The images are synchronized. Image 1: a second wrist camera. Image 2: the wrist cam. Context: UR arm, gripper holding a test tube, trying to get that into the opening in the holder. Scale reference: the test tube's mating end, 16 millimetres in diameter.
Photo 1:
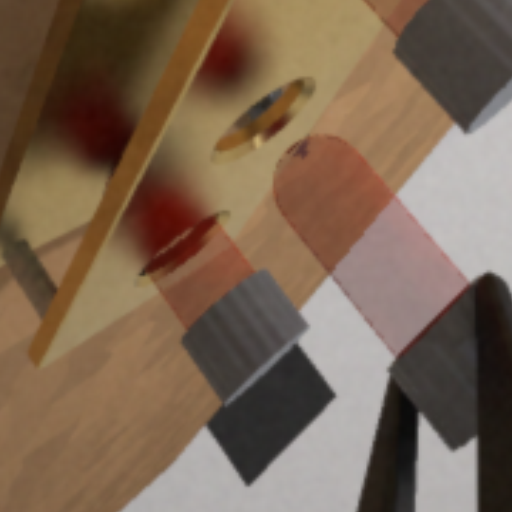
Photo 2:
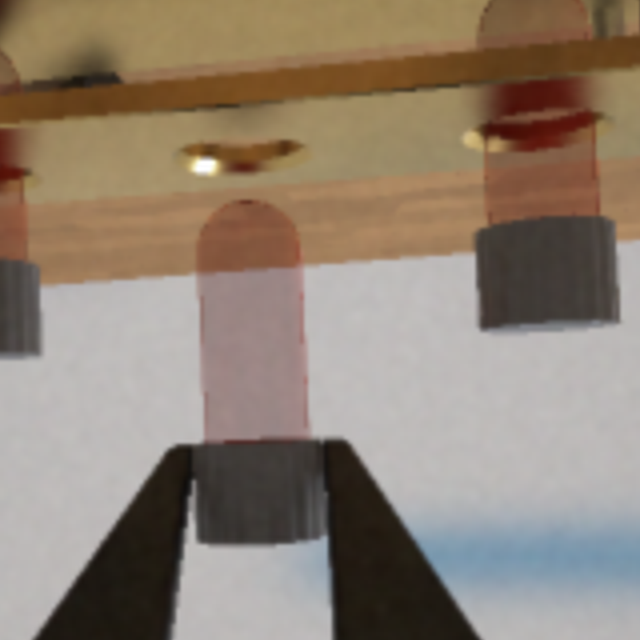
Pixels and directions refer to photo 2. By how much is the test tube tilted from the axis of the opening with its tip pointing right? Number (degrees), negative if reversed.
0
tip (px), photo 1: [292, 147]
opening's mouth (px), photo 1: [265, 120]
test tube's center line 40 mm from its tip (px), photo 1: [448, 337]
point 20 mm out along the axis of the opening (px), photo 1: [337, 209]
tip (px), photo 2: [246, 201]
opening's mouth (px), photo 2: [243, 156]
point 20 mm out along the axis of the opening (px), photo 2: [248, 286]
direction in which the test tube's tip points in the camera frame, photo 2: [-0.05, -1.00, 0.05]
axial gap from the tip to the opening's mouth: 7 mm
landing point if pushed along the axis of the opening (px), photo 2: [244, 157]
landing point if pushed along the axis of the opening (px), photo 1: [268, 118]
